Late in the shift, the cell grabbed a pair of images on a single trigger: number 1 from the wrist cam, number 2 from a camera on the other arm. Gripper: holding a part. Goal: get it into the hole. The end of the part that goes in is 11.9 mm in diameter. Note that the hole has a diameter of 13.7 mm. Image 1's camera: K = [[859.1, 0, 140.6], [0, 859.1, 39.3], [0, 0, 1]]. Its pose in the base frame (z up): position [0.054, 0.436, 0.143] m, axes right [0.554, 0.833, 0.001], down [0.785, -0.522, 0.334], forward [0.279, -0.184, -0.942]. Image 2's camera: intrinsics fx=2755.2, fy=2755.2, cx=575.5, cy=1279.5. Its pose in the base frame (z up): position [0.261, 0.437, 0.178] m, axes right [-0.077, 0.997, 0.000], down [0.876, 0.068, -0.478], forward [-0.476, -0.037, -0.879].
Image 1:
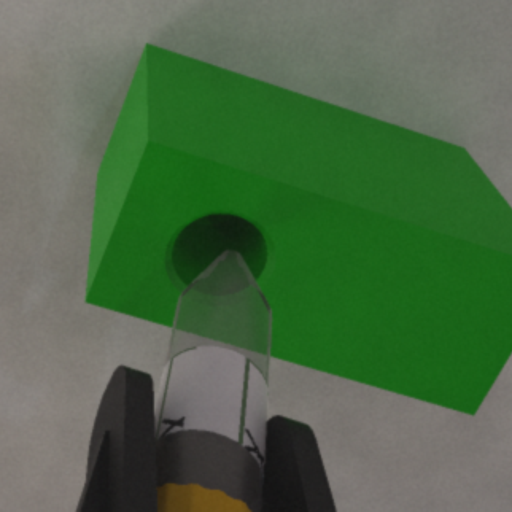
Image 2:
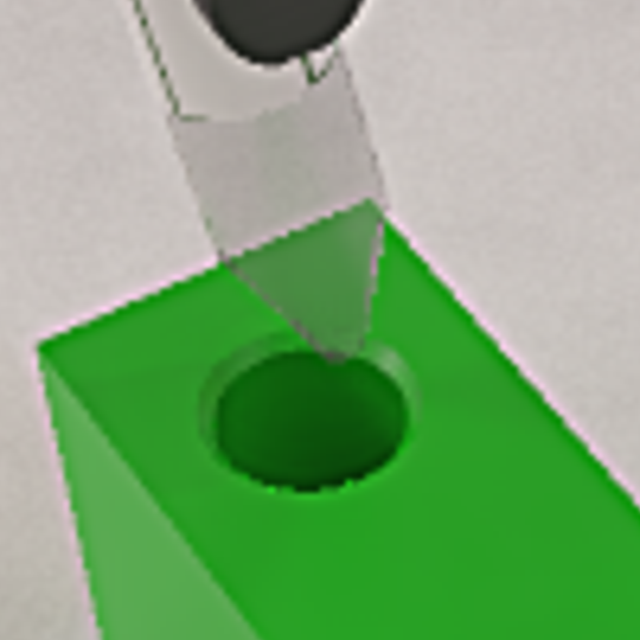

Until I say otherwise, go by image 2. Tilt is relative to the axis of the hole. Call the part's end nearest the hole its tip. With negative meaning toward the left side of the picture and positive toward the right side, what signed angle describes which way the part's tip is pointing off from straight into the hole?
+11°
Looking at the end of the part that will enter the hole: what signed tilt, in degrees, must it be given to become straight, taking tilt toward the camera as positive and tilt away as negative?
-4°
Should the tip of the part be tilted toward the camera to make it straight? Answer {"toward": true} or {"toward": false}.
{"toward": false}
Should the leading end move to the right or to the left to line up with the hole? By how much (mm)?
Left, 2.8 mm
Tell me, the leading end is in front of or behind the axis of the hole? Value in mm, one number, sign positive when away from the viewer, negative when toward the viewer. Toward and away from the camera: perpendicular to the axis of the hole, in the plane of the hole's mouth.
1.3
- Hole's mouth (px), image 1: (220, 259)
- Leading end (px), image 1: (231, 258)
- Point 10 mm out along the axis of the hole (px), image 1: (227, 303)
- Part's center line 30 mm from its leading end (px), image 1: (207, 442)
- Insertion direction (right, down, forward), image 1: [0.00, -0.33, 0.94]
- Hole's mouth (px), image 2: (309, 408)
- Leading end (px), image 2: (343, 345)
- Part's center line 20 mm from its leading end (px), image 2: (257, 92)
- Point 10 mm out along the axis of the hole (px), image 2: (296, 293)
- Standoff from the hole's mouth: 4.1 mm
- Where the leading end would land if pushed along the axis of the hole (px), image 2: (347, 391)
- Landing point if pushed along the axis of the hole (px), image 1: (228, 242)
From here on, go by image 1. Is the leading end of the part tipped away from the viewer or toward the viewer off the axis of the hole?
Toward
